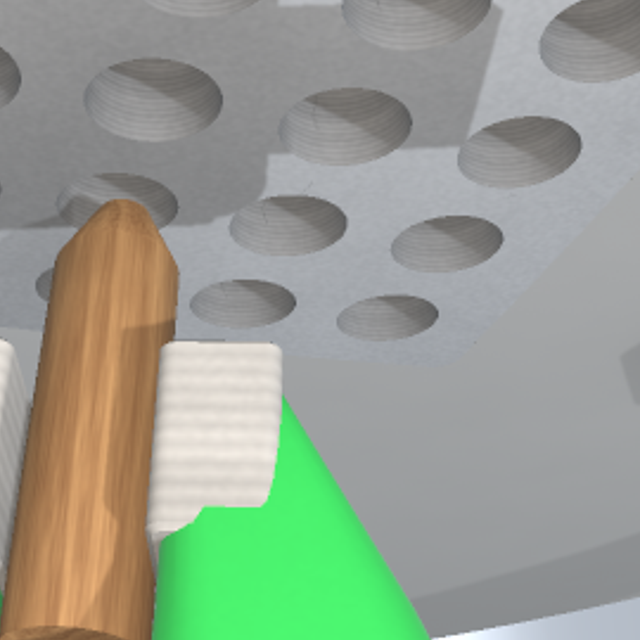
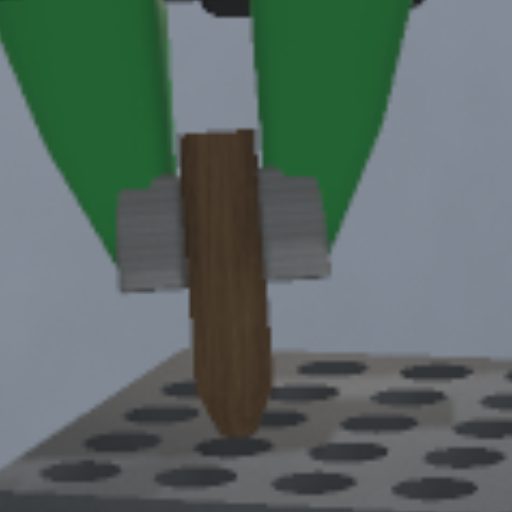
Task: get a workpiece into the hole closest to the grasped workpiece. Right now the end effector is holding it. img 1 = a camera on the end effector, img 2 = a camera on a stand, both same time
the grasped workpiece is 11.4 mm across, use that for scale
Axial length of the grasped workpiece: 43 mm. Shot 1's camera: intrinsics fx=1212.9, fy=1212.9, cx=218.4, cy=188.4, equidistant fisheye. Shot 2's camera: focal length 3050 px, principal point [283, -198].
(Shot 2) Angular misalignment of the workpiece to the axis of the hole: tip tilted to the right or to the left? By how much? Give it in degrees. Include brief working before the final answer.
Tip at [238, 435]
30 mm back along its center line: [223, 225]
If it were straight, that would be at [231, 228]
The difference has a component of 8.6 px to the left
At about 6.94 px/mm, that's 8.6 / 6.94 = 1.2 mm
Its rear end leans asin(1.2 / 30) = 2° that way, so its tip points to the right
=> right, 2°

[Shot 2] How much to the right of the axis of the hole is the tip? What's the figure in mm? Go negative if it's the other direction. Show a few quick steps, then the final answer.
Tip at [238, 435], hole at [233, 447]
Gap along the axis ≈ 1.5 mm
Pushed straight in, it lands at [238, 446]
Its miss has a component of 5.1 px to the right
Scale that way ≈ 6.97 px/mm
Offset = 5.1 / 6.97 = 0.7 mm
=> 0.7

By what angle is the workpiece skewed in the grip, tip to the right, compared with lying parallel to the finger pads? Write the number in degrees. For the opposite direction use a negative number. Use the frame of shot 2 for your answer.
0

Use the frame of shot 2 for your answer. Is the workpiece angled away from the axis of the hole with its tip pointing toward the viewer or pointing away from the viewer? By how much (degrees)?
toward, 11°
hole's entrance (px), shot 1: [117, 206]
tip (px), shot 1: [123, 216]
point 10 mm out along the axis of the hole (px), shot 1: [114, 300]
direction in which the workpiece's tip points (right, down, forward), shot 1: [0.04, -0.73, 0.68]
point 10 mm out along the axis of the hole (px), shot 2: [231, 378]
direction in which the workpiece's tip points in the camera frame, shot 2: [0.08, 0.99, -0.15]
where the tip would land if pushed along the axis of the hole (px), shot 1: [124, 203]
